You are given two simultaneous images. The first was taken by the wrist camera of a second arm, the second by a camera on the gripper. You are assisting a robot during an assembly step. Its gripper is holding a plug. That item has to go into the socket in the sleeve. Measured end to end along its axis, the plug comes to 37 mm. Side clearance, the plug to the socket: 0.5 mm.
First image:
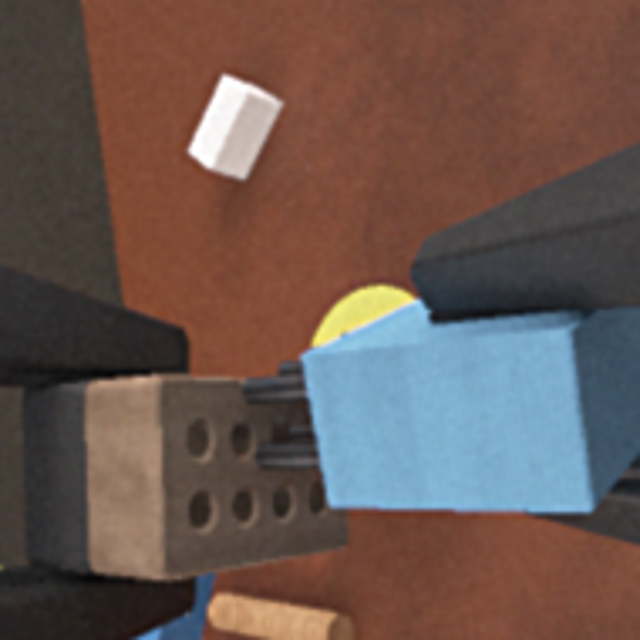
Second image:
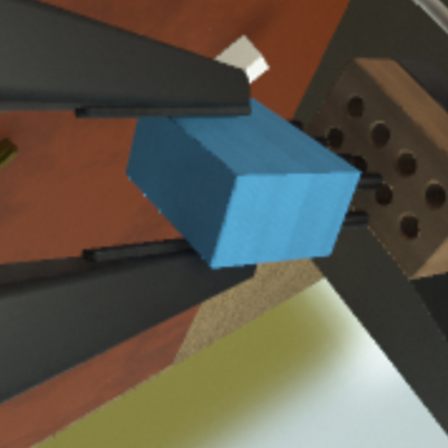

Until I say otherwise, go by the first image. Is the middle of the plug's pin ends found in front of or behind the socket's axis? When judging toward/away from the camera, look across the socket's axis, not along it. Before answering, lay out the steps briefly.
The first image: leading end at (306, 396), socket at (264, 471)
The second image: leading end at (328, 170), socket at (380, 164)
Let g be the gap along the axis, d the offset away from the first image's camera, and s the offset downward in the first image
s ≈ -9.1 mm
In the first image it looks 5.1 mm out along the axis: 0.82 g + 0.58 d + 0.03 s = 5.1
In the second image it looks 0.6 mm across the axis (down is positive): -0.72 d - 0.7 s = 0.6
Solving: g = 0.9 mm, d = 8.0 mm
So: behind
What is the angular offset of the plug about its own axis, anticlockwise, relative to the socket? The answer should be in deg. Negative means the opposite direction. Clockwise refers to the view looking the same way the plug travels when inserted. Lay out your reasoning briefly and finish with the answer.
Across its leading end, its midline runs from (298, 355) to (313, 437)
Matched to the socket, that would run from (304, 354) to (307, 439)
So it's rolled about 16° anticlockwise
So: 16
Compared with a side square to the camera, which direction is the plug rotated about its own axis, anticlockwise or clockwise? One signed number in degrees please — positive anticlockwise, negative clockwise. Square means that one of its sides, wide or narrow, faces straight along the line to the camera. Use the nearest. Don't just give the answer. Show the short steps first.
Across its leading end, its midline runs from (298, 355) to (313, 437)
Square to the camera, that would run from (303, 354) to (308, 439)
So it's rolled about 14° anticlockwise
So: 14
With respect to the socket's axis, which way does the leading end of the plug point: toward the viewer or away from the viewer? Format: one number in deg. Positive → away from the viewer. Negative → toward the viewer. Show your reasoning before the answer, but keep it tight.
If it were straight, the plug would be seen about 57° from end-on
It's seen about 60° from end-on
Its rear end leans 60 - 57 = 3° away from the viewer, so its leading end points toward the viewer
So: -3
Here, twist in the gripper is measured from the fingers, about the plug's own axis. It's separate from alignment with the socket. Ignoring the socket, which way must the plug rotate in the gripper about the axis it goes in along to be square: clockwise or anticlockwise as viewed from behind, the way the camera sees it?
anticlockwise
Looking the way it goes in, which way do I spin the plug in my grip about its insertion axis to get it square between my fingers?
Counterclockwise
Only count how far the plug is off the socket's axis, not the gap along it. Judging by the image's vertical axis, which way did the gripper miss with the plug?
Up
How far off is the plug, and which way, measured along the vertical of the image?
9.1 mm toward the top
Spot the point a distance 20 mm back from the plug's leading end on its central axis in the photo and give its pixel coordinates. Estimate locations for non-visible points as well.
(464, 386)
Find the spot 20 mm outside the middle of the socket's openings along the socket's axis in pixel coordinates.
(421, 471)
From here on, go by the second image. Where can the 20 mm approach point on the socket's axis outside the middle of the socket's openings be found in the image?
(301, 169)
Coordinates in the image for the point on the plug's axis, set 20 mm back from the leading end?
(249, 172)
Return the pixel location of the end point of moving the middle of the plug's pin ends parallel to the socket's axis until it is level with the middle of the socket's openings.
(332, 170)
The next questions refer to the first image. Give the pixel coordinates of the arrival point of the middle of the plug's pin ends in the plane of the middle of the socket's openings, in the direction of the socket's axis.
(299, 397)
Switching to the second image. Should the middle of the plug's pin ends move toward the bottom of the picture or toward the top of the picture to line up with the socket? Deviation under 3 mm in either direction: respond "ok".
ok
